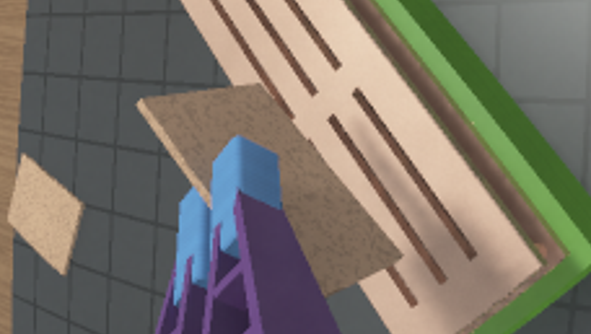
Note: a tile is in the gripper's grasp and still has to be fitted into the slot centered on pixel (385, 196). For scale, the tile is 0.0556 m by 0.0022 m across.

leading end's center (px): x=327, y=168
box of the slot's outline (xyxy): [326, 112, 448, 285]
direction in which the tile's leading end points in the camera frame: [0.68, 0.01, 0.74]
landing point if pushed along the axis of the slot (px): x=391, y=163
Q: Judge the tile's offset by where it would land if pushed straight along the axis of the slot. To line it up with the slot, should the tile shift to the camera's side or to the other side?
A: the other side
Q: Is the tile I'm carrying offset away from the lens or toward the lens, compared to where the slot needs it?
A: It's offset toward the lens.
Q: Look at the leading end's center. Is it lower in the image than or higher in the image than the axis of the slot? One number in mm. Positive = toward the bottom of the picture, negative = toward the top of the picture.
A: -8.5
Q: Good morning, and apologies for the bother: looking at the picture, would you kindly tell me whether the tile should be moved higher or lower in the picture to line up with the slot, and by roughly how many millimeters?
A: Lower, by 8.5 mm
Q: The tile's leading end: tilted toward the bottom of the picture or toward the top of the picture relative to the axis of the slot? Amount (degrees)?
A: up, 7.4 degrees
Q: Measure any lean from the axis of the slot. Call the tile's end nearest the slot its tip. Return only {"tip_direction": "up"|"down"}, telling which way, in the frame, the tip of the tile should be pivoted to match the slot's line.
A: {"tip_direction": "down"}
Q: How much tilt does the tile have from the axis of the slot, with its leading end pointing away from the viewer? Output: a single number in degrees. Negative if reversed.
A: 0.0
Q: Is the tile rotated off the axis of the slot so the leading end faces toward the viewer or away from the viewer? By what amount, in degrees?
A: 0.0 degrees
